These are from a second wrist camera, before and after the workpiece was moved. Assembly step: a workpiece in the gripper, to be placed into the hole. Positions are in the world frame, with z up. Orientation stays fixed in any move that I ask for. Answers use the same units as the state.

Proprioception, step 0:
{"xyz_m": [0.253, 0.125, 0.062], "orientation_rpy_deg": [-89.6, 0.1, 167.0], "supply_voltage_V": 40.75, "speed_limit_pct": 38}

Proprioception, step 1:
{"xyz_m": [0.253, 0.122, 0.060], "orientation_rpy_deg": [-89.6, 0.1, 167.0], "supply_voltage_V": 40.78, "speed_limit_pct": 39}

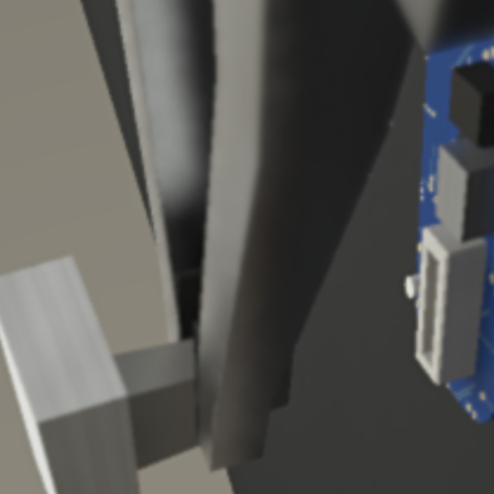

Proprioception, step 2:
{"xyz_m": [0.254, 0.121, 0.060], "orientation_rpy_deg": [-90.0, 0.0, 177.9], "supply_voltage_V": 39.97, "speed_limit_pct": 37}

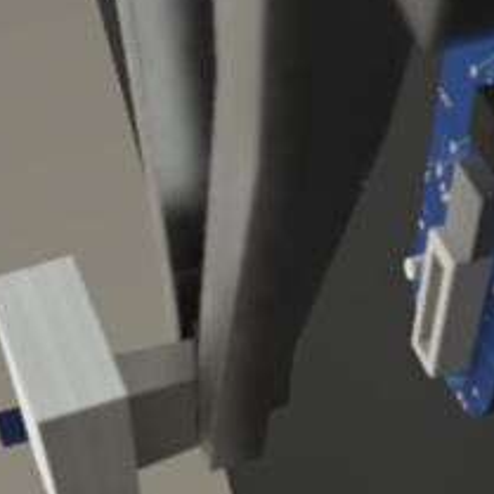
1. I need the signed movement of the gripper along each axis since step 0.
[0.001, -0.004, -0.002]
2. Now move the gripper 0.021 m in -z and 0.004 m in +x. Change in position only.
[0.004, 0.000, -0.021]
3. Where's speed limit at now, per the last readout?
37%
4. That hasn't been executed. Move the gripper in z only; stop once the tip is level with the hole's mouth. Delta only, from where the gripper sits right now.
[0.000, 0.000, -0.026]
